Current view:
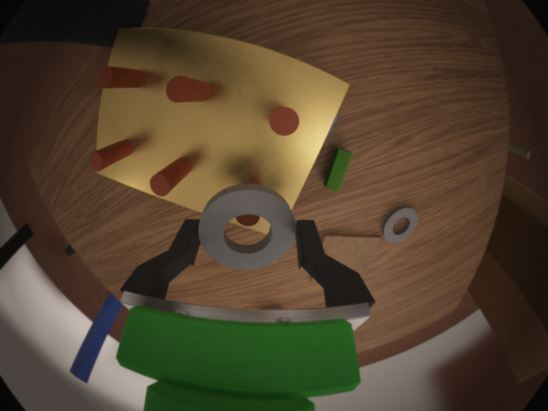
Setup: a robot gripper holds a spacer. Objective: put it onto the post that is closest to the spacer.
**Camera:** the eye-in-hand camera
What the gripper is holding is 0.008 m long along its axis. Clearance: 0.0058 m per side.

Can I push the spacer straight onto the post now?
No. Swing the spacer's back end 10° to the left, pivoting on its leading end. Then guide it straight on.
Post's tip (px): [247, 216]
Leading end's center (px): [247, 226]
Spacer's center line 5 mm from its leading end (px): [247, 232]
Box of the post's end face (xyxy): [235, 205, 259, 226]
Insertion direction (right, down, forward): [0.00, -0.48, 0.88]
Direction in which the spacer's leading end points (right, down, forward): [-0.17, -0.48, 0.86]
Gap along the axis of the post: 4.5 mm
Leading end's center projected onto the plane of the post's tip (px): [247, 222]
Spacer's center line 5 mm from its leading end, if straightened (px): [246, 232]
